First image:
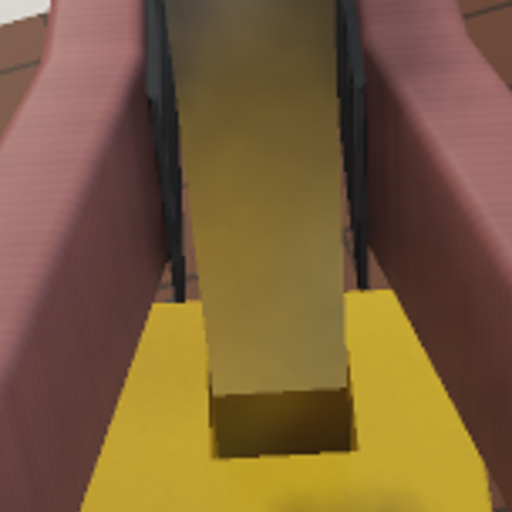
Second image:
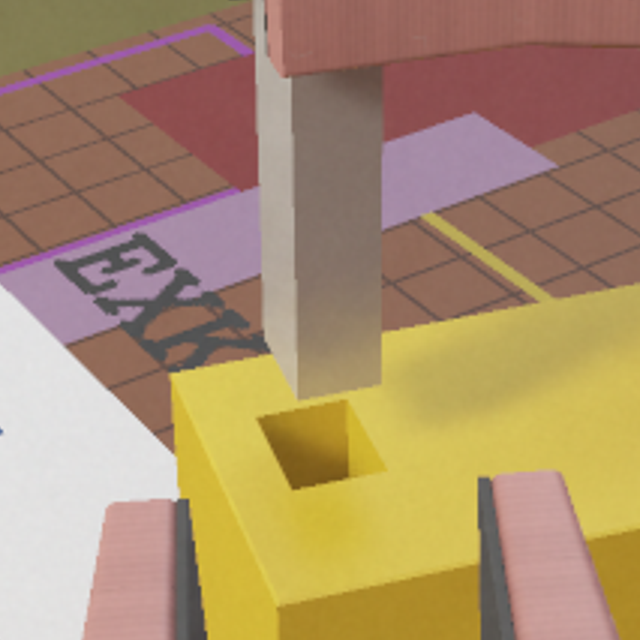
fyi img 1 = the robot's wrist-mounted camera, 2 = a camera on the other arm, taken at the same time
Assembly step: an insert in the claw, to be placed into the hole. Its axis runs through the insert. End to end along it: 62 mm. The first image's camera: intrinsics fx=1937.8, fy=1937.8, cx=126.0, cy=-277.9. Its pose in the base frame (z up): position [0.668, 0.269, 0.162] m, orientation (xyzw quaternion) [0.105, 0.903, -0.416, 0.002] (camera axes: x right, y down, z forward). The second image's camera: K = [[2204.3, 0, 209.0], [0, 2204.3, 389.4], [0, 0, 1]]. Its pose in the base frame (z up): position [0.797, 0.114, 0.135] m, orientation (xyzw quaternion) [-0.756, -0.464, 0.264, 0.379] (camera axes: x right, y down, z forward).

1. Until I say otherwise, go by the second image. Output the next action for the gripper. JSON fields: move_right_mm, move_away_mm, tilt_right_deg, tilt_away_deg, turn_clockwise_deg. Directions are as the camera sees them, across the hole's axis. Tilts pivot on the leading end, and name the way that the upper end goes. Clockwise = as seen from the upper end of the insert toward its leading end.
{"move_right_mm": -0.3, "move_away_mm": -0.1, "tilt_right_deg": 0, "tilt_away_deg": 0, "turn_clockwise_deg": 0}
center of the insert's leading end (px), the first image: (276, 347)
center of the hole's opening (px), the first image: (280, 404)
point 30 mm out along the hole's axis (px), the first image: (264, 184)
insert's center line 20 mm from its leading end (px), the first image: (264, 197)
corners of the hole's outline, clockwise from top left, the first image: (206, 358), (347, 350), (358, 451), (211, 460)
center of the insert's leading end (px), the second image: (321, 361)
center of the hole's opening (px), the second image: (320, 443)
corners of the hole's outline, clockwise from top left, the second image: (255, 417), (347, 398), (388, 470), (292, 490)
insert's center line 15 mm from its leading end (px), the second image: (319, 214)
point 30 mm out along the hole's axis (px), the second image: (313, 152)
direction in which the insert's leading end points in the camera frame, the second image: [0.04, 0.82, 0.57]
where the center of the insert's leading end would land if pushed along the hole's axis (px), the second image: (323, 442)
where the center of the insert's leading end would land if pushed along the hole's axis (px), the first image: (281, 407)
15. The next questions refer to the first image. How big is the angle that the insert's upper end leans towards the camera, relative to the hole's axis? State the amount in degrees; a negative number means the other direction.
0
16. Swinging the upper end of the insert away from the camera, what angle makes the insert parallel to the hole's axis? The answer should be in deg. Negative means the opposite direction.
0
